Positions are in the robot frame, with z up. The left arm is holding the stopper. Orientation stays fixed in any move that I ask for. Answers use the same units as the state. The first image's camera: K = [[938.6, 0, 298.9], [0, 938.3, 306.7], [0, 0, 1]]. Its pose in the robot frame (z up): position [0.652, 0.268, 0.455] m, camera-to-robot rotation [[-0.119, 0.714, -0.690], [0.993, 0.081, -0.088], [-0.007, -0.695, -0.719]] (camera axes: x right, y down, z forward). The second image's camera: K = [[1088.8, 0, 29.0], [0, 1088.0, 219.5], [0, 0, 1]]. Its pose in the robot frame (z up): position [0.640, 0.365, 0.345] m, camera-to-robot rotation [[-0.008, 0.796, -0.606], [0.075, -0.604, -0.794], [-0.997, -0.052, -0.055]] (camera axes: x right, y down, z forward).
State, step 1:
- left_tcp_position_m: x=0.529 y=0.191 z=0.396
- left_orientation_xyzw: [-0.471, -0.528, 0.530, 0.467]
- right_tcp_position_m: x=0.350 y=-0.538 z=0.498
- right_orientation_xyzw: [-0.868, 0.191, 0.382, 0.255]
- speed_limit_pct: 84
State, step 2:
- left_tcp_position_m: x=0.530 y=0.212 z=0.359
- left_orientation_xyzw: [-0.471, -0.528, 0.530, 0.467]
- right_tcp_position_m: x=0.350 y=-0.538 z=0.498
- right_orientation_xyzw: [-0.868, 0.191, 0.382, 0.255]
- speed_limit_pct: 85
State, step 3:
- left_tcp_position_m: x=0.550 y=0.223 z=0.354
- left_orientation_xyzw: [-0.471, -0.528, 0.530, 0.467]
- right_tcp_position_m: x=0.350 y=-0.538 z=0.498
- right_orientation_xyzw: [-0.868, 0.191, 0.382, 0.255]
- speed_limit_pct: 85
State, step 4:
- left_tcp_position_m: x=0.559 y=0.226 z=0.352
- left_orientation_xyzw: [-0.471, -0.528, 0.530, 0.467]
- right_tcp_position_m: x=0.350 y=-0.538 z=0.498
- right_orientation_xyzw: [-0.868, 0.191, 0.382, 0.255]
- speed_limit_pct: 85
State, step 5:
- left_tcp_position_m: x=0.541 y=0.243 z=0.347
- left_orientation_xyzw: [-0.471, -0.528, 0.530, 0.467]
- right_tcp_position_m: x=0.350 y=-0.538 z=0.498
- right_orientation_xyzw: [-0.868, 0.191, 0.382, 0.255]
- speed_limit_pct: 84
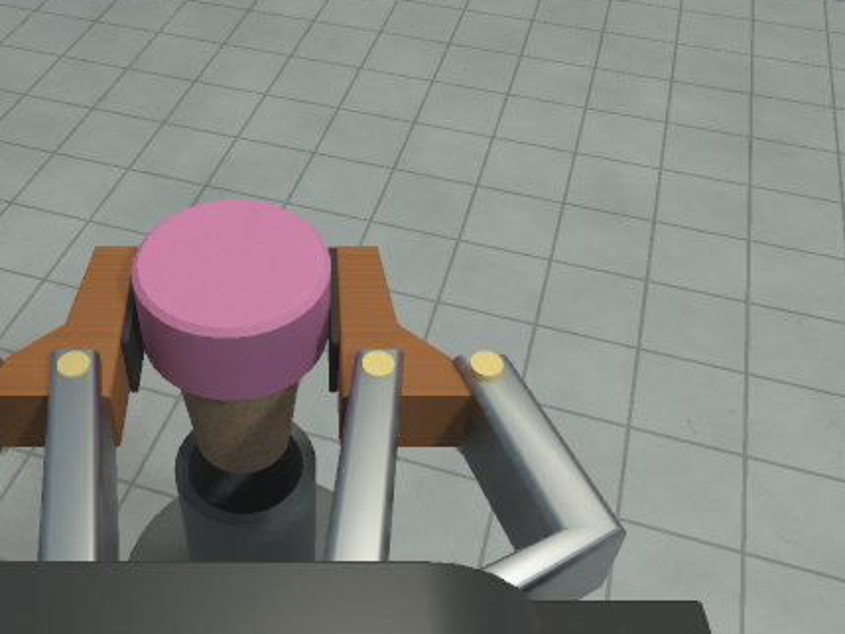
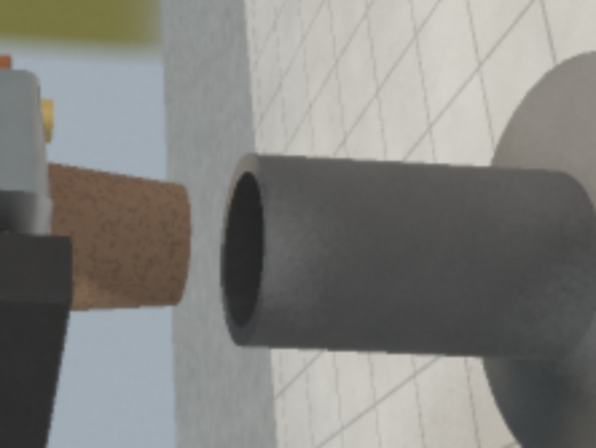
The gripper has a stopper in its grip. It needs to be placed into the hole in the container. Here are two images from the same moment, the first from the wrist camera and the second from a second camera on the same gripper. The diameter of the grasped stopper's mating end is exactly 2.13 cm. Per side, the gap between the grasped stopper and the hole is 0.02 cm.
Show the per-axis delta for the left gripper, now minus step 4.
x=-0.018 y=0.017 z=-0.005
